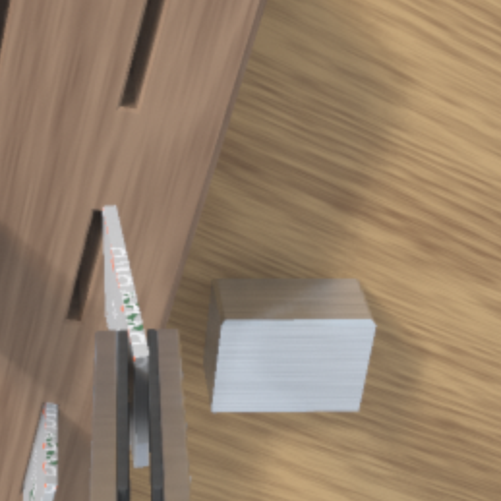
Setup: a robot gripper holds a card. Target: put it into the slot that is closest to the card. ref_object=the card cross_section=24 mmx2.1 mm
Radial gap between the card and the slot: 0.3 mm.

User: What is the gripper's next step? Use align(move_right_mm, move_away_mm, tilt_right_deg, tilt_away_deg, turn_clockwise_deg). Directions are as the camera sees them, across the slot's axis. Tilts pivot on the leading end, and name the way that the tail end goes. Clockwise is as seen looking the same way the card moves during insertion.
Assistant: align(-4.0, 10.8, -5, -6, 14)
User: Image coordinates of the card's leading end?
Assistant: [110, 261]
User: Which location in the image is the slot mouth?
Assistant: [87, 268]
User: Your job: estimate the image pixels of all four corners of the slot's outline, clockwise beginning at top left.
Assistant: [93, 211], [109, 213], [80, 323], [65, 321]
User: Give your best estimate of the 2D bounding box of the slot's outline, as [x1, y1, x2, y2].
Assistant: [65, 211, 109, 323]
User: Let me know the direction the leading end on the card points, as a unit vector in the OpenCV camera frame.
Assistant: [-0.17, -0.58, 0.80]
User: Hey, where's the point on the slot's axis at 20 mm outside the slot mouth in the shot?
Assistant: [90, 343]
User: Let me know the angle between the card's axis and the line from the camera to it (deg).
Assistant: 43
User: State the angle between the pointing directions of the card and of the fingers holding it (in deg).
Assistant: 13
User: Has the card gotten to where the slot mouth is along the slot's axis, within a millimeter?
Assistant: no
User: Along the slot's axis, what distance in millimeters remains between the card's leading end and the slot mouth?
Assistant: 12.5 mm
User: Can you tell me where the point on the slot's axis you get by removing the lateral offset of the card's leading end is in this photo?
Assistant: [89, 314]
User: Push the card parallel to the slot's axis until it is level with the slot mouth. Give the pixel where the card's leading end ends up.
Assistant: [107, 217]
